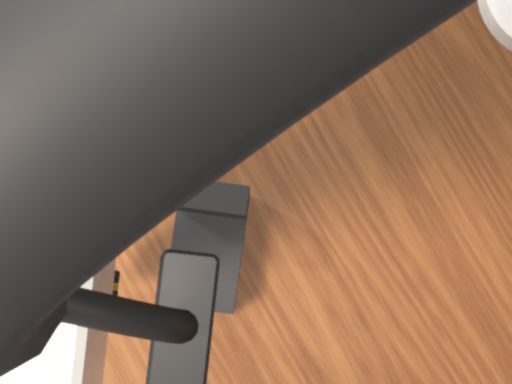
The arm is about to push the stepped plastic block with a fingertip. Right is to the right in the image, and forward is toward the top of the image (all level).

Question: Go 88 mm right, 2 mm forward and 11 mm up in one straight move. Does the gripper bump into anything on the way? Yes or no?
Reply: No
